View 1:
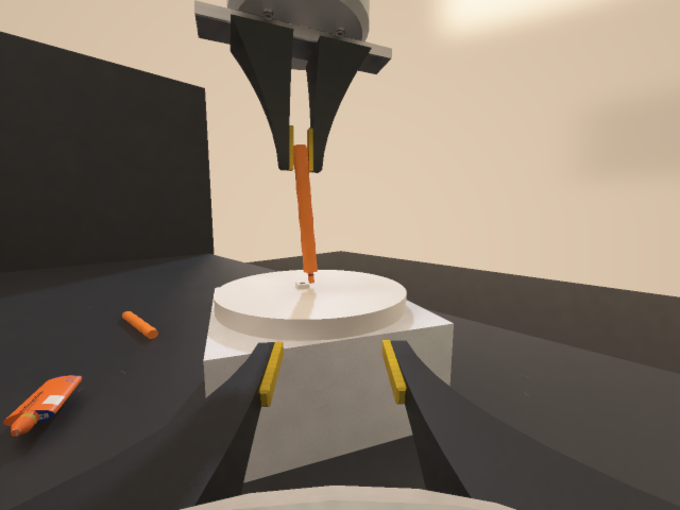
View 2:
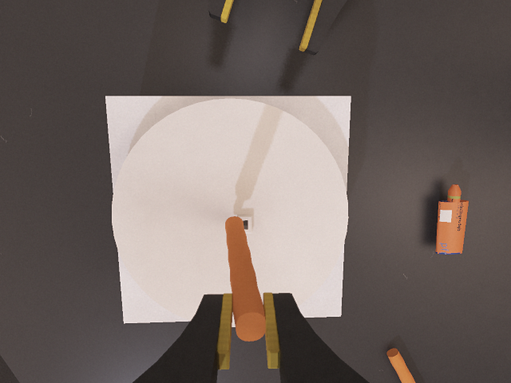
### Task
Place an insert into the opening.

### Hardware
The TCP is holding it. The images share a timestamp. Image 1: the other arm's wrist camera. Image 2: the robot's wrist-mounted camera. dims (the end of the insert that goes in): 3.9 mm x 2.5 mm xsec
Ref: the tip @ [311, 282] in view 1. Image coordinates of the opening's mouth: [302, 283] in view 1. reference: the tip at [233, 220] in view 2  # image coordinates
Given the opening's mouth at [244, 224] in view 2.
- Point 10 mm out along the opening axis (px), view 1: [302, 264]
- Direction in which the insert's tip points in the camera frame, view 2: [-0.11, -0.25, 0.96]
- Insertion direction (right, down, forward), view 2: [-0.05, -0.19, 0.98]
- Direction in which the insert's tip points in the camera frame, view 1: [0.08, 0.99, 0.10]
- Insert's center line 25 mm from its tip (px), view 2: [237, 245]
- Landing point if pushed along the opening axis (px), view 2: [233, 220]

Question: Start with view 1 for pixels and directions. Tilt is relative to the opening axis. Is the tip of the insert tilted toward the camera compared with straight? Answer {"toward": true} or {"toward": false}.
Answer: {"toward": true}

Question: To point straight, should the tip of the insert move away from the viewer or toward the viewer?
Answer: away

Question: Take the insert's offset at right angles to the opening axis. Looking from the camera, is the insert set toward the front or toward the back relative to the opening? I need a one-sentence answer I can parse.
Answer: It is set toward the front.
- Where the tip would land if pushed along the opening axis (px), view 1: [311, 283]
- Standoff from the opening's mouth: 0.3 mm
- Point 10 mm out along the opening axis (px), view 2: [245, 232]

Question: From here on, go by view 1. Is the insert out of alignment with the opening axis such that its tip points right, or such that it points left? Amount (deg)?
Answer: 4° right
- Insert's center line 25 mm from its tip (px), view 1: [307, 235]

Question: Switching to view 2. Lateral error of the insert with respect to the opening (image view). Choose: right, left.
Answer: Left

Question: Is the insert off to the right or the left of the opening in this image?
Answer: The left
